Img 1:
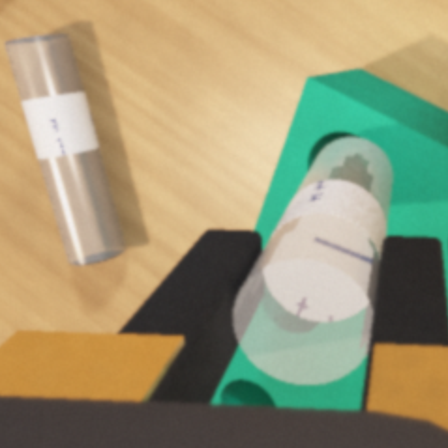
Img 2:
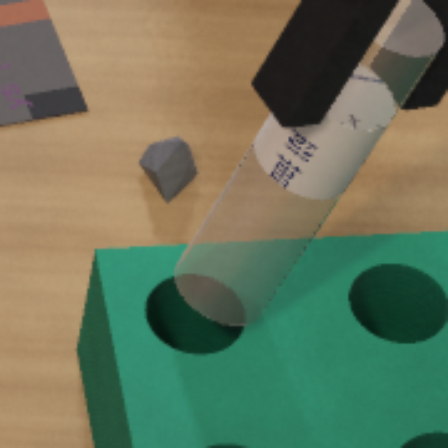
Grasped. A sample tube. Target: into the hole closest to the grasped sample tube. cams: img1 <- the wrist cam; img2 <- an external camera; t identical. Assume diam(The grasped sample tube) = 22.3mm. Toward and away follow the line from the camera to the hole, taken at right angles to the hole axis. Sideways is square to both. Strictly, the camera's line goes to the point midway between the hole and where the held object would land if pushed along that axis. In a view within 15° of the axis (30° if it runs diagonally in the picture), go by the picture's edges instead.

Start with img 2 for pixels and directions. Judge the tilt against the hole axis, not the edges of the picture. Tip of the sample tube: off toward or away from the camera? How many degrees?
Toward, 10.3°
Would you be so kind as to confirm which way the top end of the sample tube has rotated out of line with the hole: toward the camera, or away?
Away
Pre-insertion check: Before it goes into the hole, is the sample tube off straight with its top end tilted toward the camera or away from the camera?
Its top end is tilted 10.3° away from the camera.
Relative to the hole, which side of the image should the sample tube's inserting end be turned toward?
Right
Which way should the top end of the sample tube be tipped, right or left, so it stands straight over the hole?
It should be tipped left.
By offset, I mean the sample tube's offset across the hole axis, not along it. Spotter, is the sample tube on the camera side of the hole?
No
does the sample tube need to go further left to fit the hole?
yes
